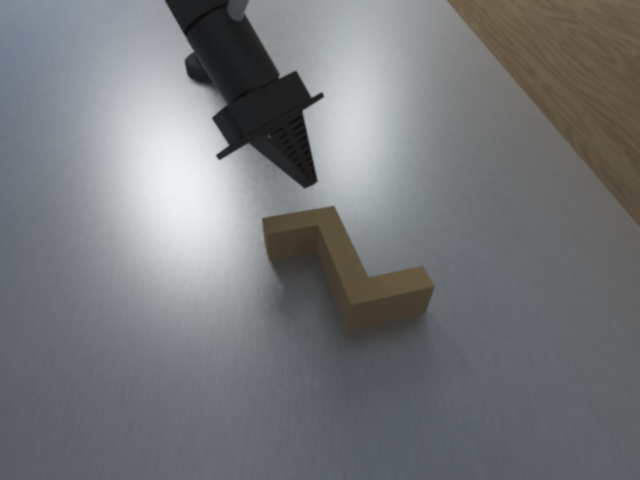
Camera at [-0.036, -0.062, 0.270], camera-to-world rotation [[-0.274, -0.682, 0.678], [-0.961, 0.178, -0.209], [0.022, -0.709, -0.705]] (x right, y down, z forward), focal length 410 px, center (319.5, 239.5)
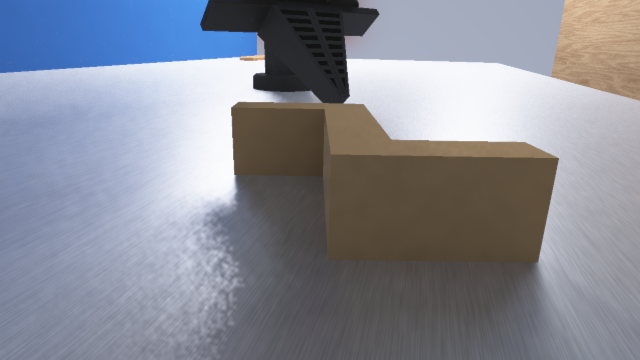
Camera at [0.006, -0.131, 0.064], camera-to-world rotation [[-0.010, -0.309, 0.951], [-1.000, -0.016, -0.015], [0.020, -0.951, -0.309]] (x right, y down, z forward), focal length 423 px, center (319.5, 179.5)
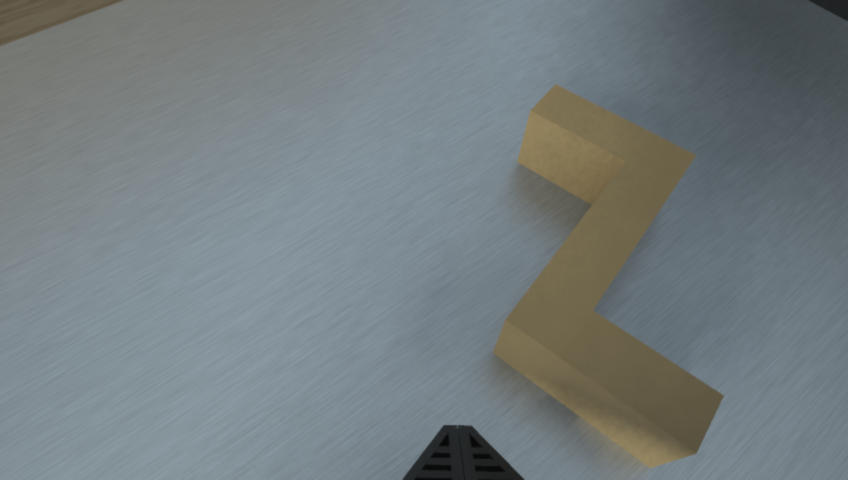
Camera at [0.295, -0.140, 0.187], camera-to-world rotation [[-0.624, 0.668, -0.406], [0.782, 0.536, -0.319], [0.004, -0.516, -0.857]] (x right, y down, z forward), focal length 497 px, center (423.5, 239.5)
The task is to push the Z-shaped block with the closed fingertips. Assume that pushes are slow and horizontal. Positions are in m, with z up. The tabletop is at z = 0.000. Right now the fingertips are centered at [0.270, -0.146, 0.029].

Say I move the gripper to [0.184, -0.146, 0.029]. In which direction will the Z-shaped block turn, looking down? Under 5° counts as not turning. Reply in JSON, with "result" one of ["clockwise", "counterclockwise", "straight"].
{"result": "straight"}

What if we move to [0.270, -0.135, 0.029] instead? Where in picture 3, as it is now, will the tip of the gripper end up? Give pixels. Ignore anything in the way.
[488, 472]
